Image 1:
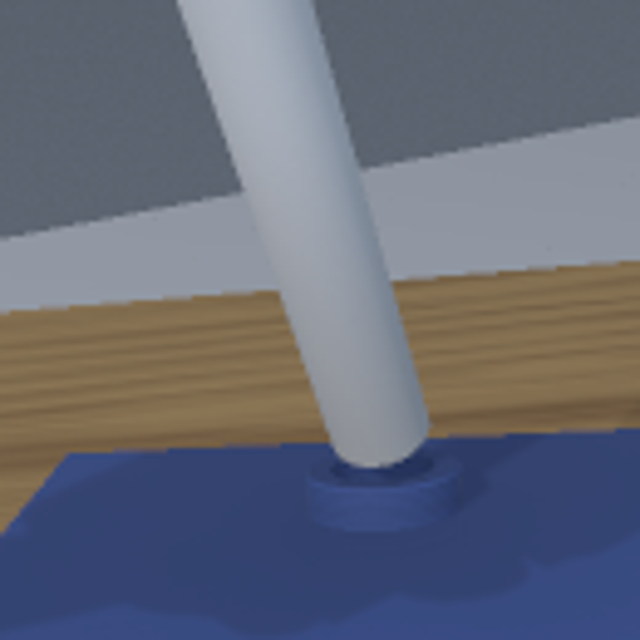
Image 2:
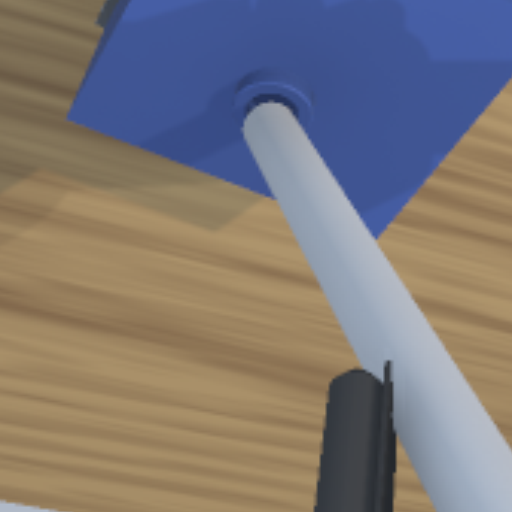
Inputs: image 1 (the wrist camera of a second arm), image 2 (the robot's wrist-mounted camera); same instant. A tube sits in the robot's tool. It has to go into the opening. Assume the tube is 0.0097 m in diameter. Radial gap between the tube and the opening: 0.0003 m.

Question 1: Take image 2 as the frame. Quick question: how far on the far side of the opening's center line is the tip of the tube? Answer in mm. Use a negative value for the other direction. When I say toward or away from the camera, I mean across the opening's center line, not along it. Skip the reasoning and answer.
0

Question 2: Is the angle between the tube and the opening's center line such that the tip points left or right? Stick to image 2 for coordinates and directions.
Left

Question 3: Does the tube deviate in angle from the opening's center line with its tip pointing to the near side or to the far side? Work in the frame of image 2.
Far side
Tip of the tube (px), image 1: [380, 430]
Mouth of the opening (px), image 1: [382, 466]
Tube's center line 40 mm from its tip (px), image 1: [269, 76]
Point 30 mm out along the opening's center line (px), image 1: [363, 156]
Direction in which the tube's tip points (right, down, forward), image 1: [0.11, 0.67, 0.73]
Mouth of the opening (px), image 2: [272, 113]
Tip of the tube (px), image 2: [269, 126]
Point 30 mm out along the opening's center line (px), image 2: [245, 240]
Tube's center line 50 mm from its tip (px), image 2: [343, 254]
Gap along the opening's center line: 4 mm
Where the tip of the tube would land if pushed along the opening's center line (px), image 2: [271, 112]
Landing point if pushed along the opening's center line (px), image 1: [383, 466]

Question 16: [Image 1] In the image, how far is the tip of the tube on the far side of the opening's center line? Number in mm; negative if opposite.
0
